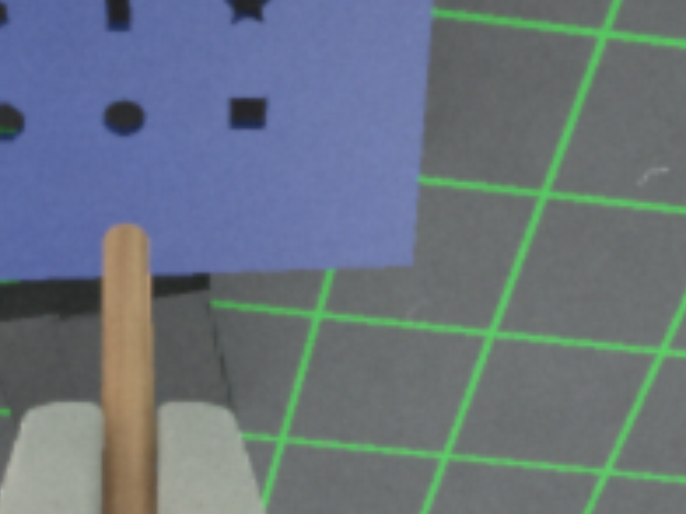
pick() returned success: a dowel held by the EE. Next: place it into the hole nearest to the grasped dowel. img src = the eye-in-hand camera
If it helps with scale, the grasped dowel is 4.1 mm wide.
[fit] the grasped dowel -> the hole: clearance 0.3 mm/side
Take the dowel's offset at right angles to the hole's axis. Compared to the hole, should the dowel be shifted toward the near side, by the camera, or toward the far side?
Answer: Toward the far side, 3 mm.

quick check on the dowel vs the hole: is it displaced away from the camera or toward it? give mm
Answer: toward the camera, 3 mm
